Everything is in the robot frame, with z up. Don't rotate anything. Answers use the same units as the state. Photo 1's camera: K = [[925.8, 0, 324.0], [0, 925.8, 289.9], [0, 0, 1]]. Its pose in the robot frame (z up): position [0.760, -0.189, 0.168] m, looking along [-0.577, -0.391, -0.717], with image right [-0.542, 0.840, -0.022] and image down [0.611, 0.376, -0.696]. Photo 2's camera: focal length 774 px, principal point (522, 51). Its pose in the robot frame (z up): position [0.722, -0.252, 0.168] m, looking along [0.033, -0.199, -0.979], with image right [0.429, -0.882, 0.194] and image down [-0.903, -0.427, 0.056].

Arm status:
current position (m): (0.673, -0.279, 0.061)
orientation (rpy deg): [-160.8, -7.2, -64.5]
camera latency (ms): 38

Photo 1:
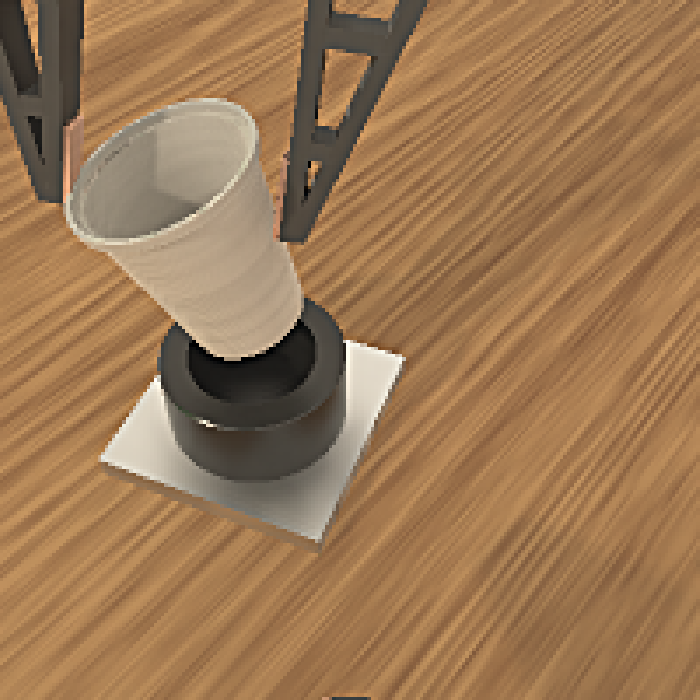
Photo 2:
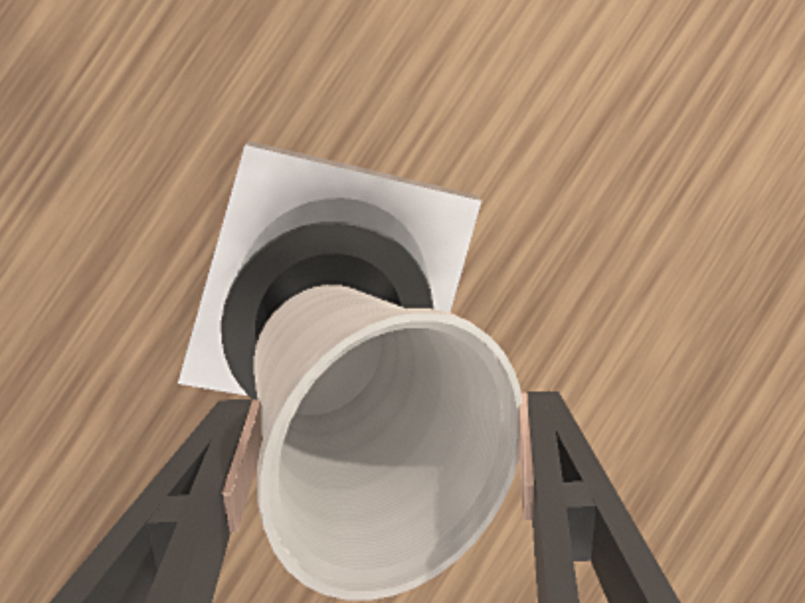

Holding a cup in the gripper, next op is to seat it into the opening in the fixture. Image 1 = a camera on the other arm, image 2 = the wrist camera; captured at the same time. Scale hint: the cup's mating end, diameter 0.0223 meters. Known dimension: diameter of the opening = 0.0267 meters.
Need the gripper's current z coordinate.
0.061 m
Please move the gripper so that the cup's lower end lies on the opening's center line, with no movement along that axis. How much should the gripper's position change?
(0.000, -0.001, 0.000)
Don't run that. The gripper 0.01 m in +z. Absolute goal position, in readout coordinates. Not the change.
(0.673, -0.279, 0.071)
